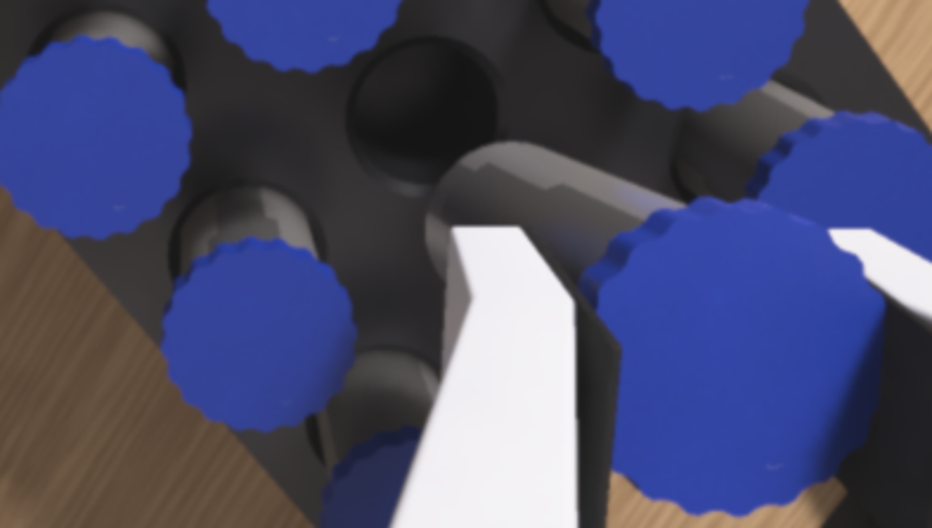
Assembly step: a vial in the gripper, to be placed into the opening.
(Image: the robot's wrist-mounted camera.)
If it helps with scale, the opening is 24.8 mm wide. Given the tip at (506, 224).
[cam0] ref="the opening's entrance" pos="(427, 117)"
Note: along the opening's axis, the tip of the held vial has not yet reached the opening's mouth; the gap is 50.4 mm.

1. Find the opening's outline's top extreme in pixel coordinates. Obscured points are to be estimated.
(431, 46)
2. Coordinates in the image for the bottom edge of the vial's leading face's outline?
(504, 298)
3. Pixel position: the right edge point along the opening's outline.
(500, 118)
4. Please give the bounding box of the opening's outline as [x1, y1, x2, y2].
[355, 46, 500, 187]
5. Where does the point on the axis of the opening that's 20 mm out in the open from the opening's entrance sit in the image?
(447, 144)
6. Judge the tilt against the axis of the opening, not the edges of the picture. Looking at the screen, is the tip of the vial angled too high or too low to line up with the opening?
Too low
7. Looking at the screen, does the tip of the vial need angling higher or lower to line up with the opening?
Higher
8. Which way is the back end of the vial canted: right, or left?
It's canted right.
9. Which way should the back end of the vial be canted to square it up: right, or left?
It should be canted left.
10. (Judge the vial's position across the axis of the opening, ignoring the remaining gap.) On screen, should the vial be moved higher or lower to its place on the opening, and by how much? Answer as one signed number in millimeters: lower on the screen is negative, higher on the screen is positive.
+4 mm
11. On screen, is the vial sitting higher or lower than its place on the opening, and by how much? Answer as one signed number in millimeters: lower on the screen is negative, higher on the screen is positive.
-4 mm
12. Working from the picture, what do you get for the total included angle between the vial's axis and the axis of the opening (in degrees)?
8°
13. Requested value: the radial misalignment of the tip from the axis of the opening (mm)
6 mm
